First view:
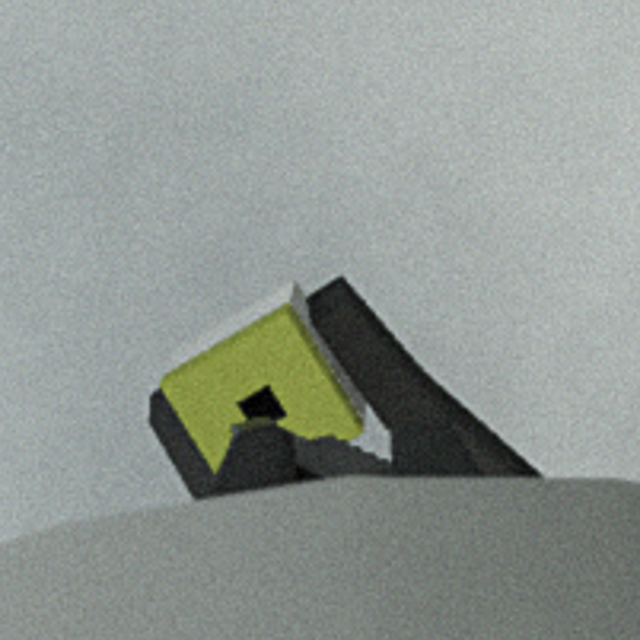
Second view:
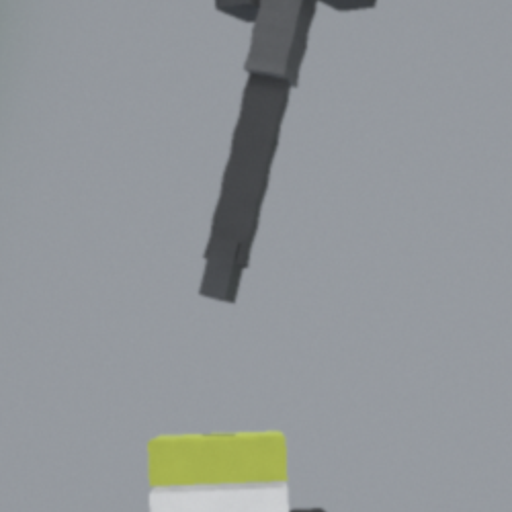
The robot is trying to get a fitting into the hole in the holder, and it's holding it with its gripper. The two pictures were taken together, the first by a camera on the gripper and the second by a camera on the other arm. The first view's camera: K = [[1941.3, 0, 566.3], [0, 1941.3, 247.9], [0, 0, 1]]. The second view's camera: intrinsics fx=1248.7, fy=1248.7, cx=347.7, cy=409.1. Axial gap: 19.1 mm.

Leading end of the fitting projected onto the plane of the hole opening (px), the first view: (260, 401)
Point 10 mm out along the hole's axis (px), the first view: (256, 428)
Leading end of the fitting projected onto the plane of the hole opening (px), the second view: (221, 434)
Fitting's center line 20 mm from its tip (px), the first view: (284, 456)
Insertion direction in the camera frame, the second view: [0.03, 1.00, 0.01]

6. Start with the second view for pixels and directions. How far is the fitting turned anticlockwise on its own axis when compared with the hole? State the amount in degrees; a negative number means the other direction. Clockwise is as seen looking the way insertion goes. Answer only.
-21

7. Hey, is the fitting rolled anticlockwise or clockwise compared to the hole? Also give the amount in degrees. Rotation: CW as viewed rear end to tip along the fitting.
21 degrees clockwise
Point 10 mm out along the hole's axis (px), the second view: (216, 363)

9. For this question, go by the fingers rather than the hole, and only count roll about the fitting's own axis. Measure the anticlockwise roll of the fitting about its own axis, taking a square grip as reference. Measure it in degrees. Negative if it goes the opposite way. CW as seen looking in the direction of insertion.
7

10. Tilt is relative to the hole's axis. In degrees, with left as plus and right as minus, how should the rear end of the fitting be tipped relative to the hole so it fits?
+16°

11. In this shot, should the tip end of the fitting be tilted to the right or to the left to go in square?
It should be tilted to the right.
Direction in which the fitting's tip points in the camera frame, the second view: [-0.24, 0.97, 0.00]
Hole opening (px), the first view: (262, 409)
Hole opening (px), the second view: (218, 435)
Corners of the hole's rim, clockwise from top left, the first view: (237, 403), (268, 385), (286, 415), (256, 433)
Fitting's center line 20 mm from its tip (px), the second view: (250, 160)
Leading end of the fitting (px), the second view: (216, 299)
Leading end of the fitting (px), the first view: (250, 437)

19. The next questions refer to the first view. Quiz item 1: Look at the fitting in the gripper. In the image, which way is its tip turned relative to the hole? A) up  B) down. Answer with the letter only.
B
